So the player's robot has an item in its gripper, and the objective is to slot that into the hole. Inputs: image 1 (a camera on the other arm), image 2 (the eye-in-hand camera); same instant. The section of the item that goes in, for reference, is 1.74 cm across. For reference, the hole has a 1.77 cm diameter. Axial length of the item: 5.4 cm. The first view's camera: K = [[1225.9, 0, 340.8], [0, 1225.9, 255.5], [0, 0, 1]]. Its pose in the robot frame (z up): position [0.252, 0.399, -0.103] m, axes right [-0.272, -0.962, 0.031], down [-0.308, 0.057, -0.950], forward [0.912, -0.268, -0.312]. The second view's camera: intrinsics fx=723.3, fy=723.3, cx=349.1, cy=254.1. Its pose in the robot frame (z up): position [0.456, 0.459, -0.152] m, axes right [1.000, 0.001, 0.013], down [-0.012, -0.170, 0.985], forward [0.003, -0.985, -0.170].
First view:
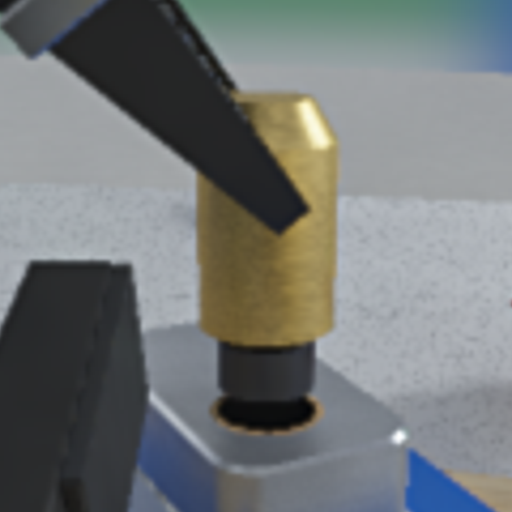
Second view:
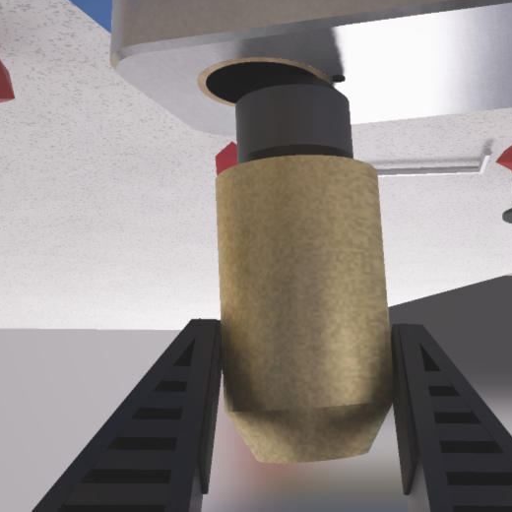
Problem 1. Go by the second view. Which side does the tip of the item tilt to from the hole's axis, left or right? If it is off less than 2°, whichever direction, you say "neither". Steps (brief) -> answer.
Tip at (291, 90)
50 mm back along its center line: (311, 426)
If it were straight, that would be at (291, 427)
The difference has a component of 20.0 px right
At about 7.1 px/mm, that's 20.0 / 7.1 = 2.8 mm
Its rear end leans asin(2.8 / 50) = 3° that way, so its tip points left
Answer: left

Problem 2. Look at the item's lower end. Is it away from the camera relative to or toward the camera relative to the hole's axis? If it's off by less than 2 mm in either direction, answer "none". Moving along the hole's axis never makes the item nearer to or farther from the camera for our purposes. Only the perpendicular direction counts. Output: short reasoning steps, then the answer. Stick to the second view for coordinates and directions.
The second view: tip at (291, 90), hole at (264, 86)
The first view: tip at (266, 397), hole at (267, 409)
Let g be the gap along the axis, d the offset away from the second view's camera, and s the offset to the right in the second view
s ≈ 4.1 mm
In the second view it looks 0.5 mm out along the axis: 0.92 g + 0.39 d - 0.01 s = 0.5
In the first view it looks -0.2 mm across the axis (right is positive): 0.99 d - 0.13 s = -0.2
Solving: g = 0.4 mm, d = 0.3 mm
Answer: none

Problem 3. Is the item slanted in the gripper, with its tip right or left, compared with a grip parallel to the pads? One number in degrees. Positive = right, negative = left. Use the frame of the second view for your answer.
-5
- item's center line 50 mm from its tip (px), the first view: (267, 120)
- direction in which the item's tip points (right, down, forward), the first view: [-0.02, 0.97, 0.26]
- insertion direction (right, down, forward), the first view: [-0.03, 0.95, 0.31]
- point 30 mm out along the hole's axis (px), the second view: (263, 282)
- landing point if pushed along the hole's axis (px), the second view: (291, 87)
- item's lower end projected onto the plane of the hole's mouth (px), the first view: (266, 400)
